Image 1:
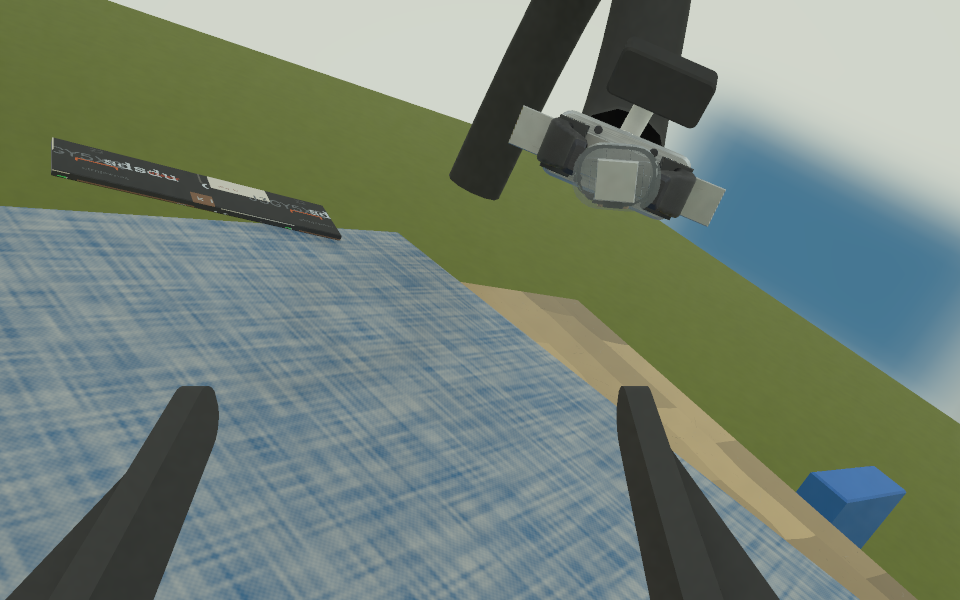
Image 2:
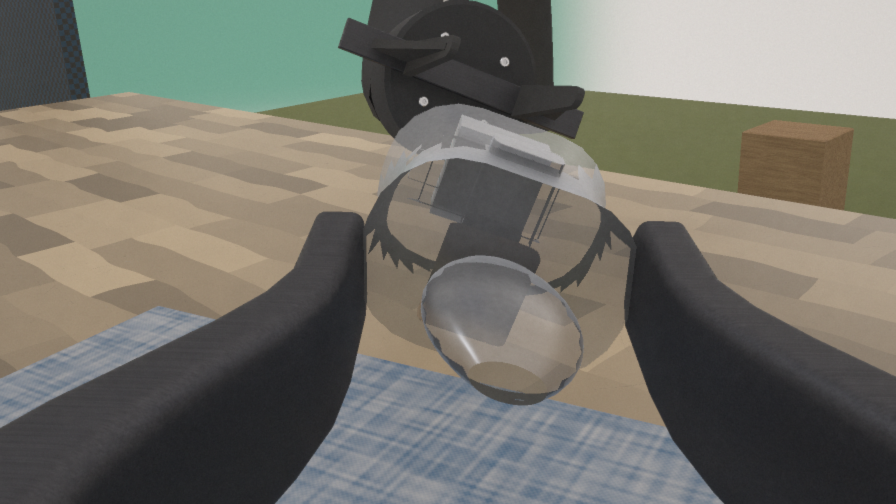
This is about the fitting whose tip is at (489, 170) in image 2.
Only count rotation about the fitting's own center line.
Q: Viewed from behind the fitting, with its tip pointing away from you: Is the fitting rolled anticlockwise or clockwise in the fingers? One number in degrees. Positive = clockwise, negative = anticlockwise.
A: 18

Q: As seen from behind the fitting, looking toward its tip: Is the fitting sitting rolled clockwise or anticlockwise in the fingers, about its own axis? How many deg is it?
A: clockwise, 18 deg

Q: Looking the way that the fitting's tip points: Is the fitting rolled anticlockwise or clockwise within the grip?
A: clockwise

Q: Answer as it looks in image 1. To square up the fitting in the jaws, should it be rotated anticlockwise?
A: no

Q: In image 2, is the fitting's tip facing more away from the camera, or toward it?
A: away
